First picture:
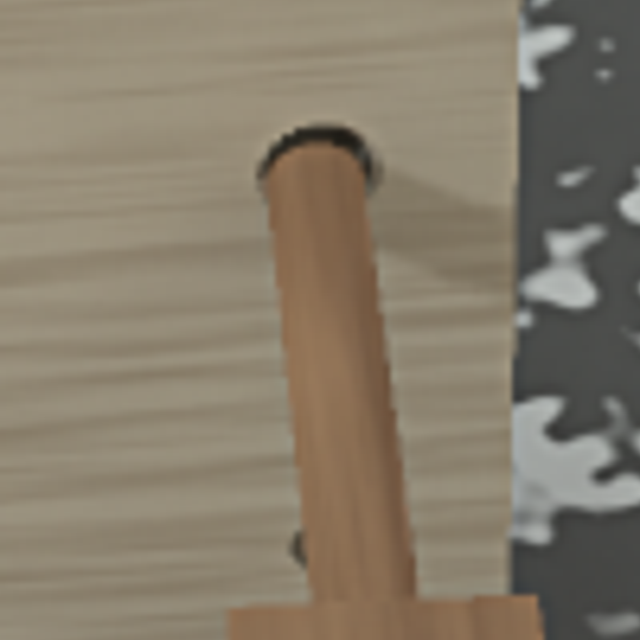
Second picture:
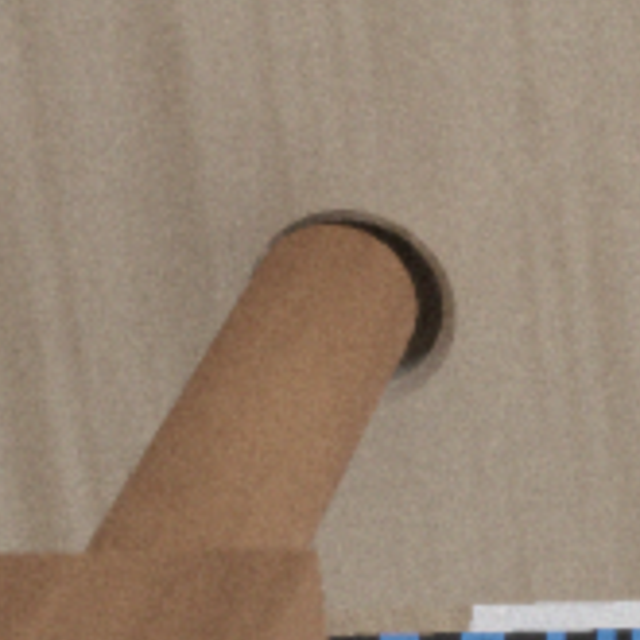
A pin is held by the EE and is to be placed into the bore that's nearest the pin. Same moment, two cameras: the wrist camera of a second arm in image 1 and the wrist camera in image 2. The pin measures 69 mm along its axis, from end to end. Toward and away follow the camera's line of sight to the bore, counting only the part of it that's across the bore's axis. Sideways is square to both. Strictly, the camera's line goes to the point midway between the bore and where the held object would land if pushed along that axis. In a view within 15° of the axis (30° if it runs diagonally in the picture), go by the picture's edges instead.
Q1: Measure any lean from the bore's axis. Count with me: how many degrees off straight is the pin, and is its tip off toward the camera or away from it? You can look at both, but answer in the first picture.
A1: 1.5 degrees, away from the camera.
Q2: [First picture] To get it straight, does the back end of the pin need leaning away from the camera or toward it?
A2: Away from the camera
